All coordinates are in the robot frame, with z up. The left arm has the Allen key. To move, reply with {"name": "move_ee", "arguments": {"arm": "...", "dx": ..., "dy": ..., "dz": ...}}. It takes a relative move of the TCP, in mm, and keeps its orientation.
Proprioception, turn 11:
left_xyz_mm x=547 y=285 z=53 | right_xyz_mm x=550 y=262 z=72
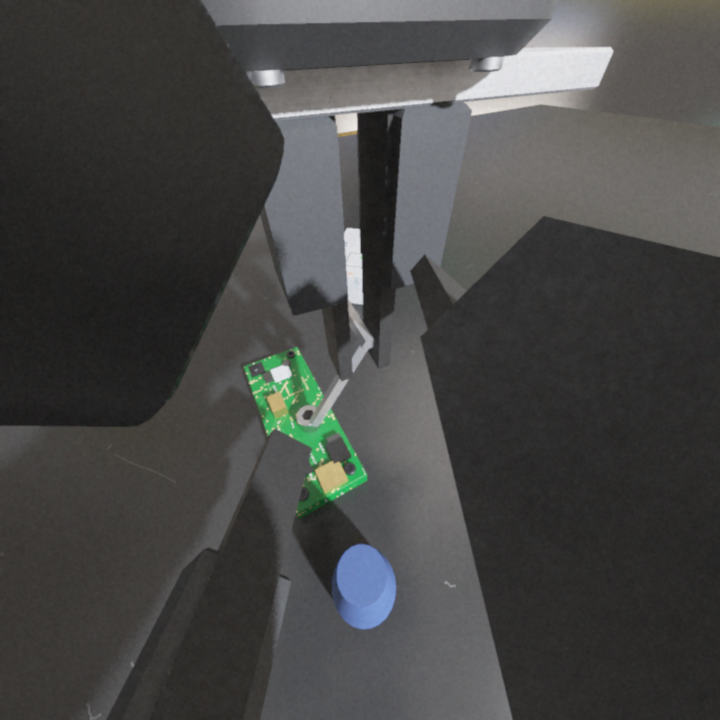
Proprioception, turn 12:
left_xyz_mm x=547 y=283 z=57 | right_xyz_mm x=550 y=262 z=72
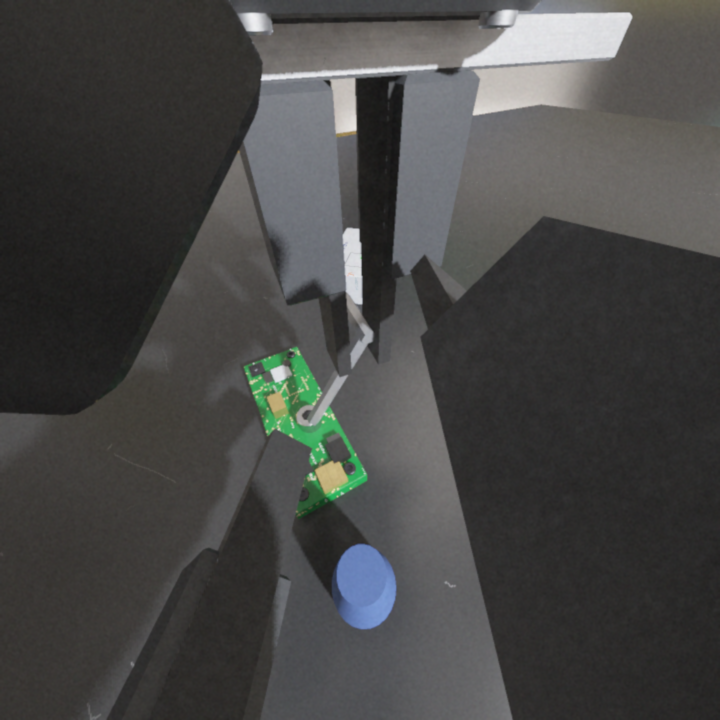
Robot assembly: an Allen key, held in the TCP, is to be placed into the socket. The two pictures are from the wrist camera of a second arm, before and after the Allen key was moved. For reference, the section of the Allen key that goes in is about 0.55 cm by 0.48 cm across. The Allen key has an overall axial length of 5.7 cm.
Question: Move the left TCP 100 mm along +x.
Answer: {"name": "move_ee", "arguments": {"arm": "left", "dx": 100, "dy": 0, "dz": 0}}
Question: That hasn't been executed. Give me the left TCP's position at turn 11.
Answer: x=547 y=285 z=53
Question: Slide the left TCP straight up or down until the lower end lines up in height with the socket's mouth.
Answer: {"name": "move_ee", "arguments": {"arm": "left", "dx": 0, "dy": 0, "dz": -6}}
